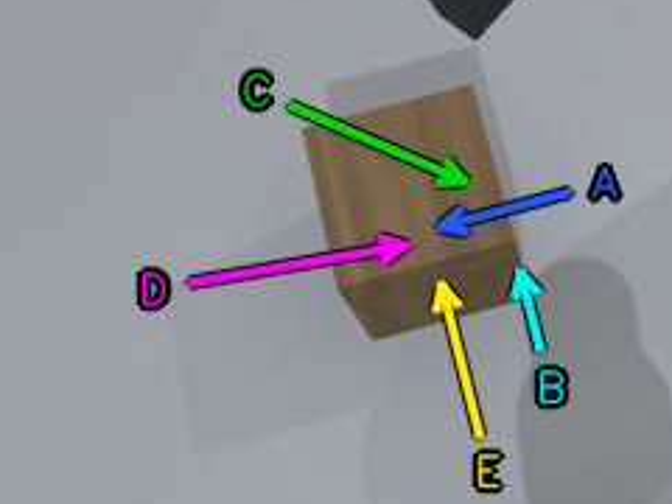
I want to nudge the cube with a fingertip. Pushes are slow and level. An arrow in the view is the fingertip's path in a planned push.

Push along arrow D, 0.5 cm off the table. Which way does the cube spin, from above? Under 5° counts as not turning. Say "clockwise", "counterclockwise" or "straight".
straight
